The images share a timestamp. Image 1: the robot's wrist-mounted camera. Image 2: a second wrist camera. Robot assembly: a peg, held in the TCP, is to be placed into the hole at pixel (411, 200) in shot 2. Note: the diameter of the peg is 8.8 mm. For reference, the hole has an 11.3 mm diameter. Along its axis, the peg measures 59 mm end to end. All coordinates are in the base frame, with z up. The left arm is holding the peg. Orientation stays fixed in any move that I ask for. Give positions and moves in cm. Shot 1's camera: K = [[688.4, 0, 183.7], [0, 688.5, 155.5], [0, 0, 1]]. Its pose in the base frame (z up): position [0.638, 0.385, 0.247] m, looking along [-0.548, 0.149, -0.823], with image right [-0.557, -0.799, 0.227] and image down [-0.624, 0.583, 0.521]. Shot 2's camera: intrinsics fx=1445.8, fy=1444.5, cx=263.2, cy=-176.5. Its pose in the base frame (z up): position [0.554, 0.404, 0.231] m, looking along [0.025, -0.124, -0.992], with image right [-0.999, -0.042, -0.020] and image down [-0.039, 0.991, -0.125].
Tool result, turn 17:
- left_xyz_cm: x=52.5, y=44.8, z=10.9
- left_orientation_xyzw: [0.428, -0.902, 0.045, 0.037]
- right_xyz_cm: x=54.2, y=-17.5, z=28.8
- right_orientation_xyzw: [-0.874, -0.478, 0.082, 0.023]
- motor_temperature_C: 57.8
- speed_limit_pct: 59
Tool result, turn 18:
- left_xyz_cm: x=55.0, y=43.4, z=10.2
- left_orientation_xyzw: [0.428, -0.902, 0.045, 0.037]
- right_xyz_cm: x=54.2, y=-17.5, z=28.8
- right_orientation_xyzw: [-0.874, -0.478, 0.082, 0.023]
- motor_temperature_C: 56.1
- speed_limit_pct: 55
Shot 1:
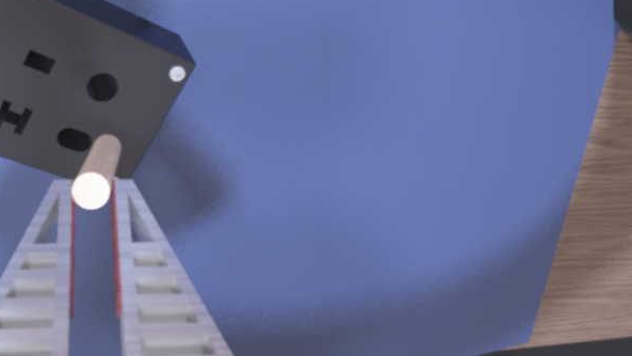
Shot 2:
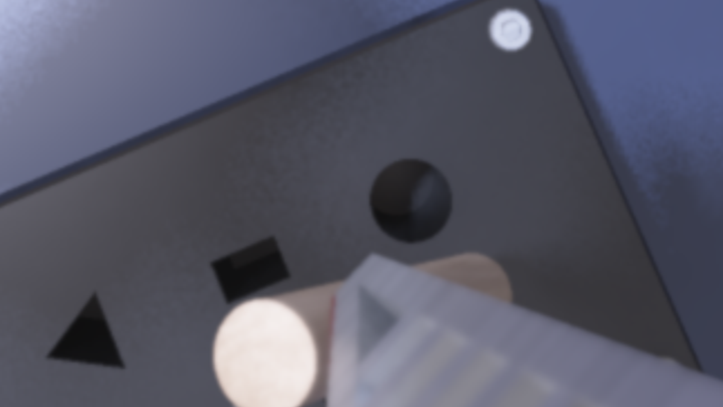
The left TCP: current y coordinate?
43.4
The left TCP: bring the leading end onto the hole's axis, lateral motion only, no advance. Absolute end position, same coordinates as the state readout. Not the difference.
x=55.5, y=42.7, z=10.2
